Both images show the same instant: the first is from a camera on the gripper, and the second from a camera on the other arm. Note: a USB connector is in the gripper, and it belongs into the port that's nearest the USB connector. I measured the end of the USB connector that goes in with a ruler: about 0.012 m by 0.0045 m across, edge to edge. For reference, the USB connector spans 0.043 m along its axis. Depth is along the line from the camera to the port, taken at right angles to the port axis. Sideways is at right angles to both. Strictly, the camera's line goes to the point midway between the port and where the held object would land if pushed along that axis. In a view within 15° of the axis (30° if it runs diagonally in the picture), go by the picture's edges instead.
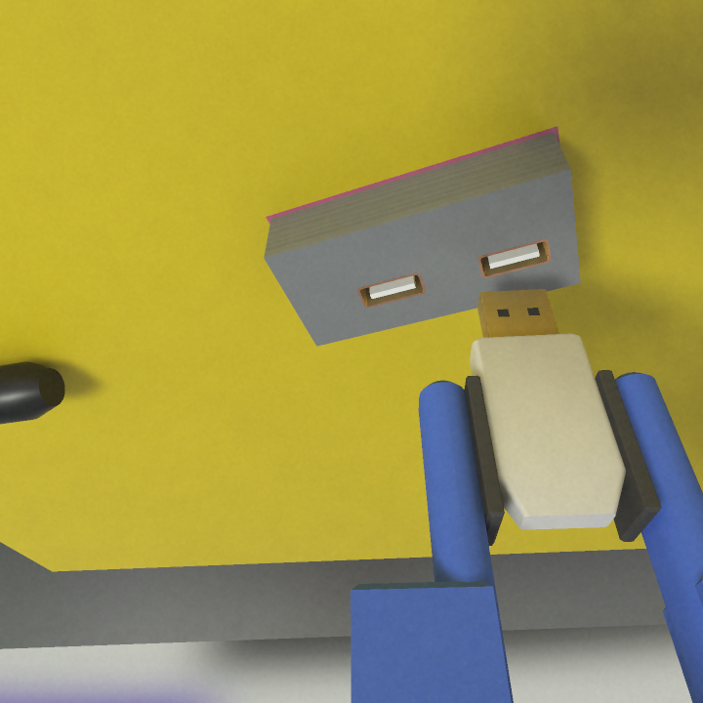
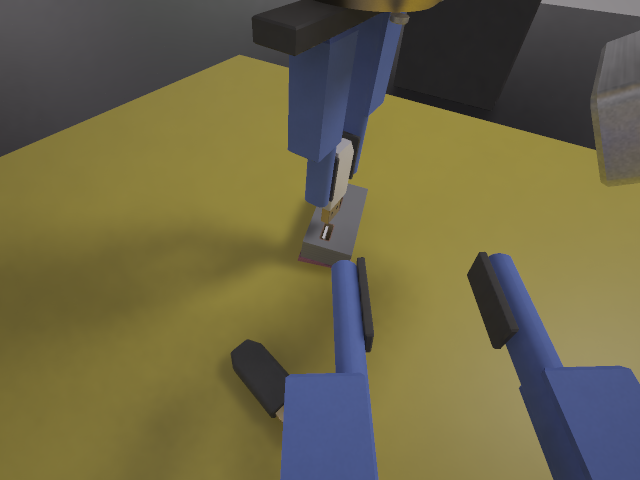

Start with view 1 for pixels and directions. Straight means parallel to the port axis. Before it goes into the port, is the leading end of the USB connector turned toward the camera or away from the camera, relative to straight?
toward
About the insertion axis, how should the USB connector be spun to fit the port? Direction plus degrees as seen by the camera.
CCW 16°
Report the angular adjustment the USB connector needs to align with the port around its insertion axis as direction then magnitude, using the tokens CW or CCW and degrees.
CCW 16
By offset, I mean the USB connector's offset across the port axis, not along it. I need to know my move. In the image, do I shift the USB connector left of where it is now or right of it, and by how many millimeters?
Right of it, 2.5 mm
